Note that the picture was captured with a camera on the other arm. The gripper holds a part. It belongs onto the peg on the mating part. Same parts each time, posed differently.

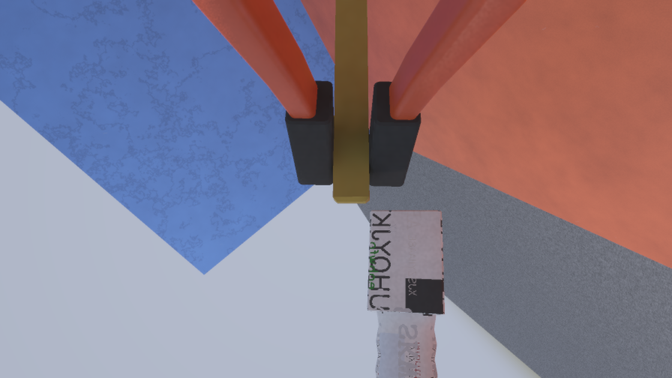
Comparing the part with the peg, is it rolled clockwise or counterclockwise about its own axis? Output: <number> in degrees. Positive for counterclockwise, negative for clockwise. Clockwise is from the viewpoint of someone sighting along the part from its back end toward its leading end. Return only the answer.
6

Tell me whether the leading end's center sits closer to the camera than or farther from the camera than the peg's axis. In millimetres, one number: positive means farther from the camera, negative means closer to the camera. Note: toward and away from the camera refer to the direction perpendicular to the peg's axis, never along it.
-0.4
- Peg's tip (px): [351, 202]
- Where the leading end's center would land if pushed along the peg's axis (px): [405, 201]
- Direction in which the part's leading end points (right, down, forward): [0.06, -0.94, 0.33]

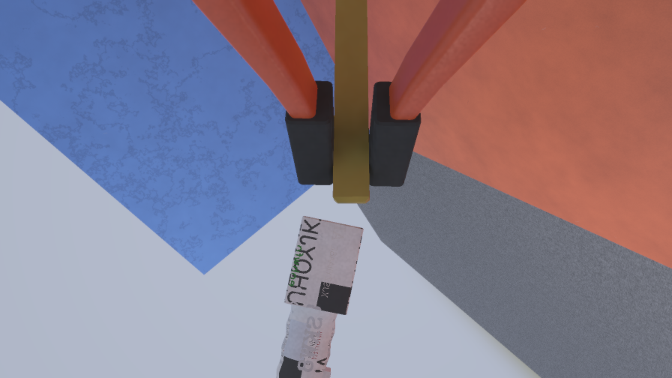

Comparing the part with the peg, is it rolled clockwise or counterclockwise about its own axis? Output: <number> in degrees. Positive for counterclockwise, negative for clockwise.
-10

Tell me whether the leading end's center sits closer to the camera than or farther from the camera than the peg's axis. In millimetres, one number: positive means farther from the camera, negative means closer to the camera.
9.1
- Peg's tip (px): [351, 202]
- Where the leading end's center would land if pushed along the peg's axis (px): [332, 210]
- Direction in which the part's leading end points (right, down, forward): [0.20, -0.98, 0.09]

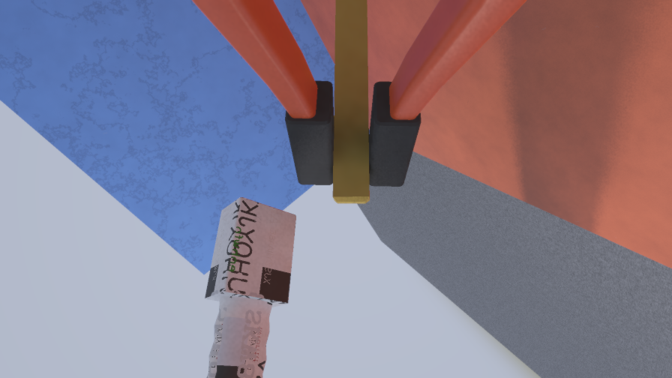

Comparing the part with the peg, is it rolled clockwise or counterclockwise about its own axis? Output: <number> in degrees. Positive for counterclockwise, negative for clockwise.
-44

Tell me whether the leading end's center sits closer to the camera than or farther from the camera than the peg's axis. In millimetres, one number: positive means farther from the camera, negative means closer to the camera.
5.5
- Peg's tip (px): [351, 202]
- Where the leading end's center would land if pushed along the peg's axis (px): [259, 205]
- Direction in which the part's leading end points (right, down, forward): [0.04, -0.89, 0.46]

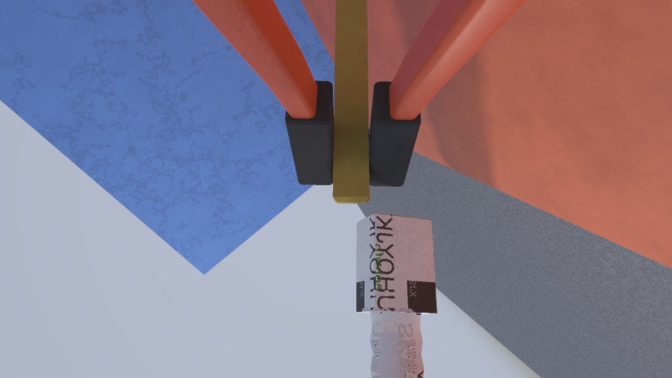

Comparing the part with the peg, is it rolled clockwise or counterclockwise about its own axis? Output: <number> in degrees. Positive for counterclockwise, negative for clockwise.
-26

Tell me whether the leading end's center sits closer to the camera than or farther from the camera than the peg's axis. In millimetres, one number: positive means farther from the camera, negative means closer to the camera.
4.6
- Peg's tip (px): [351, 202]
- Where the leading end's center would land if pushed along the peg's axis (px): [392, 206]
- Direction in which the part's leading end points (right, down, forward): [0.02, -0.94, 0.33]
